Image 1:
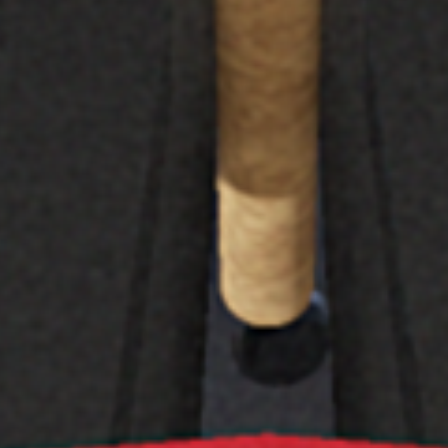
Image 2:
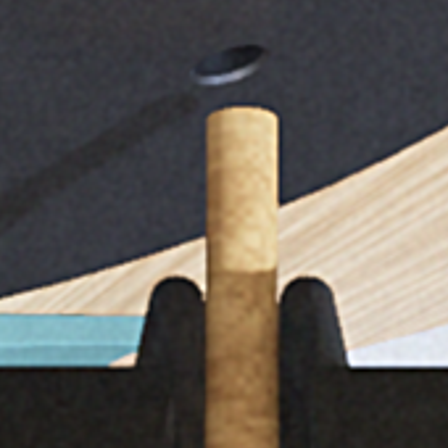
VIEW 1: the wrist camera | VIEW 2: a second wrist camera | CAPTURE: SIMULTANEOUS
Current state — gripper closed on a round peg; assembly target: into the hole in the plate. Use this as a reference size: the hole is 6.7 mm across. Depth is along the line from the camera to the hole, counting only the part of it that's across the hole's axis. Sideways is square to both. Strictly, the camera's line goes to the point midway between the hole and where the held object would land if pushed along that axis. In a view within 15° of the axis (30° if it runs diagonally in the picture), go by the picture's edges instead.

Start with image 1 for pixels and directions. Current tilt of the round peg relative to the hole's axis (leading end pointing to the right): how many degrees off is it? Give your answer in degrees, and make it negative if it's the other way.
-15
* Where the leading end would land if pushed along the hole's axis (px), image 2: (226, 70)
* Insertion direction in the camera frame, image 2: [-0.28, -0.91, 0.31]
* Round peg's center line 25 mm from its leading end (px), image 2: (241, 393)
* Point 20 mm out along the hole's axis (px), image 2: (294, 266)
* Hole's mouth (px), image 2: (229, 65)
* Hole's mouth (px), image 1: (283, 335)
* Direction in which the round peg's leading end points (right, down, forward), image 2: [0.00, -0.95, 0.32]
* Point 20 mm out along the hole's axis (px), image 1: (196, 179)

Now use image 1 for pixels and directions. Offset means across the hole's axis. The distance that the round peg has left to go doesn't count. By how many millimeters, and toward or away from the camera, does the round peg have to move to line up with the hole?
0.8 mm toward the camera.

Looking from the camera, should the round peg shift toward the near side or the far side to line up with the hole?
Near side
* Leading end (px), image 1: (267, 283)

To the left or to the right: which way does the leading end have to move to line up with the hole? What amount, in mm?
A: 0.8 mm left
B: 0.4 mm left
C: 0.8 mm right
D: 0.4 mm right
A
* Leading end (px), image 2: (241, 120)
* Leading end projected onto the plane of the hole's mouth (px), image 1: (288, 321)
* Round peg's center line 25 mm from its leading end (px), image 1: (267, 59)
